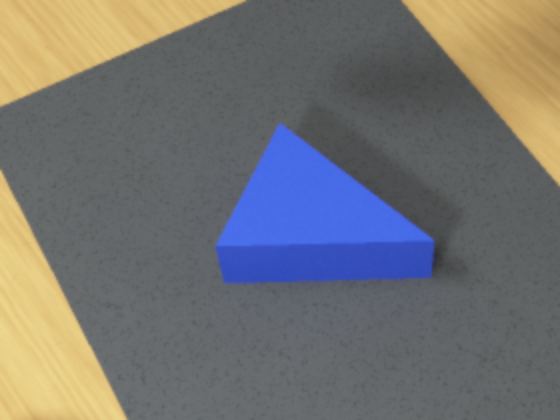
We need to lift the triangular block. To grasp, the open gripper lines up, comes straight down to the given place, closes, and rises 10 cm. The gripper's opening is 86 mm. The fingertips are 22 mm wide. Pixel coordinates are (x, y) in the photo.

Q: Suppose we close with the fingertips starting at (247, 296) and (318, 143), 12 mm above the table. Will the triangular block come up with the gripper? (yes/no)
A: yes
